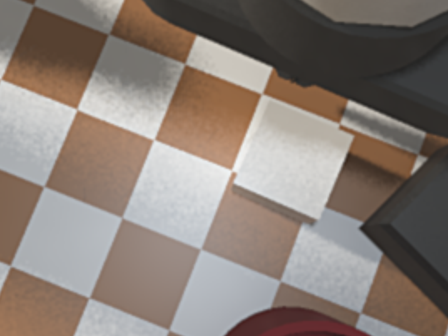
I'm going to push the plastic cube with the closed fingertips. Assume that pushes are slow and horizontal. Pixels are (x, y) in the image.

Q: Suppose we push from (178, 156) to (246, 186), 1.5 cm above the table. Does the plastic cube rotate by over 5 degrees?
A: Yes.

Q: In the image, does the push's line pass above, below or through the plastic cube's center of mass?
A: Below it

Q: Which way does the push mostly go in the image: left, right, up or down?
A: right
